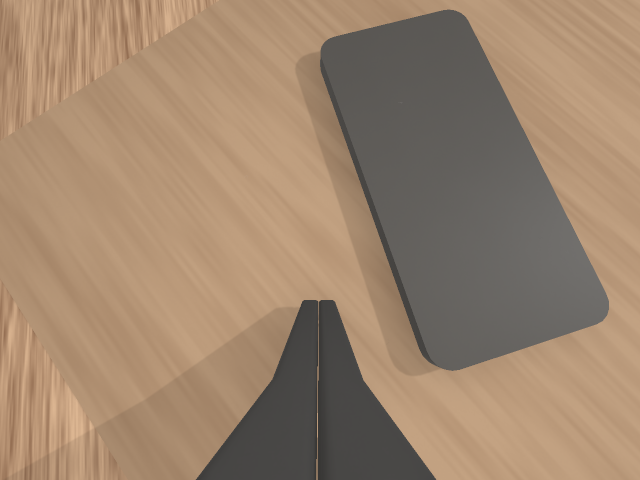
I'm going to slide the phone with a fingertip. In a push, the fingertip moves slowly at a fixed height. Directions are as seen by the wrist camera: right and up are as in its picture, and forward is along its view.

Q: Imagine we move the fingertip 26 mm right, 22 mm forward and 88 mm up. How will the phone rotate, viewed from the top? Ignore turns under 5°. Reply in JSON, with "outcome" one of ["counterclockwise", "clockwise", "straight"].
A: {"outcome": "clockwise"}

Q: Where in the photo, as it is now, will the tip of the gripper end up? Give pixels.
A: [376, 104]

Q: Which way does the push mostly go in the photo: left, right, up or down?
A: up

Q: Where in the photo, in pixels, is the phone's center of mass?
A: [446, 169]

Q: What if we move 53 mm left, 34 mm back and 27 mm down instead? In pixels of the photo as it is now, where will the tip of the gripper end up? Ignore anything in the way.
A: [128, 427]
